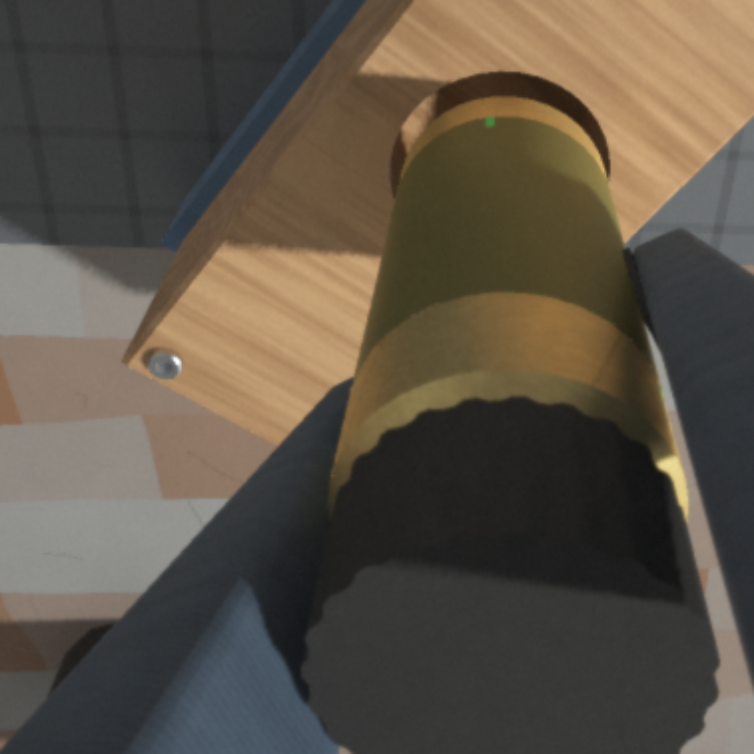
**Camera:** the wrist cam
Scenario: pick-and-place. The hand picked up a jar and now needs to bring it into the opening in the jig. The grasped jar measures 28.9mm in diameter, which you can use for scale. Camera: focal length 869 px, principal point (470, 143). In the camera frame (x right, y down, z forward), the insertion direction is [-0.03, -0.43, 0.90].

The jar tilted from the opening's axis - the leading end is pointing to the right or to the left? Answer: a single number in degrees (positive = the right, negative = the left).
3
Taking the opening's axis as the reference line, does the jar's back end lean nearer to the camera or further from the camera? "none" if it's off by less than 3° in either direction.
none
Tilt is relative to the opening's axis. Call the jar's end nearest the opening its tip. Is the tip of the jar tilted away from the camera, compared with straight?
Yes
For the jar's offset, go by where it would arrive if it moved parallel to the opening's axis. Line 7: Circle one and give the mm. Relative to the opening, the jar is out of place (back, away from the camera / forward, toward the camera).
Back, away from the camera, 1 mm
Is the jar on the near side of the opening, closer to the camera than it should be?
No
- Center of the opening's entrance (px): (500, 174)
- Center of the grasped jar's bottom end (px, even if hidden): (502, 186)
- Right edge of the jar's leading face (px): (590, 177)
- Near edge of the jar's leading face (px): (493, 105)
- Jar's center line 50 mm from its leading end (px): (506, 437)
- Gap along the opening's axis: 2 mm
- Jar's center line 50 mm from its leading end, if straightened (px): (536, 449)
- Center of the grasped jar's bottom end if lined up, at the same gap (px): (501, 180)
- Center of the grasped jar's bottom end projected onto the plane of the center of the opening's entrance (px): (502, 180)
